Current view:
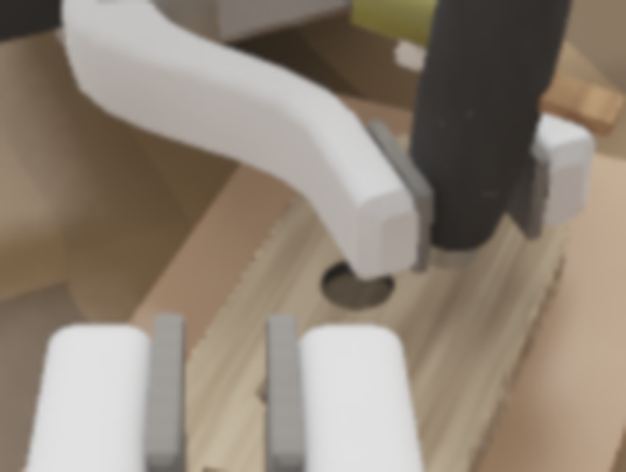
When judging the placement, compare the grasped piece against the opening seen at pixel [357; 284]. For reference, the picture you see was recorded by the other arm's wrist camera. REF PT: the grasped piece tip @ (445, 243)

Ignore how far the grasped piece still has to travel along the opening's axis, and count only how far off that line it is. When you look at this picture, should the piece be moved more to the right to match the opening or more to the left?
left
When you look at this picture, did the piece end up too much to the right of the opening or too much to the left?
right
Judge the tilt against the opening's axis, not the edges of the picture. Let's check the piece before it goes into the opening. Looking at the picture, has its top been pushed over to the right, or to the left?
Right
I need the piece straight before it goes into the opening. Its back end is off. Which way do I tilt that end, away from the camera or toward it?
Away from the camera.
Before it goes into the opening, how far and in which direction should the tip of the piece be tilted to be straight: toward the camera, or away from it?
9° toward the camera
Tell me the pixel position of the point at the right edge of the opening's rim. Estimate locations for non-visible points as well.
(395, 285)
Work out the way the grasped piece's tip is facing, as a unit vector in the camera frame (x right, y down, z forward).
[-0.05, 0.61, 0.79]
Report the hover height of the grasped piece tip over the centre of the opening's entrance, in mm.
6.9 mm
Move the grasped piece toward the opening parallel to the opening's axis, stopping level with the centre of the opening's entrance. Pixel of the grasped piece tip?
(442, 282)
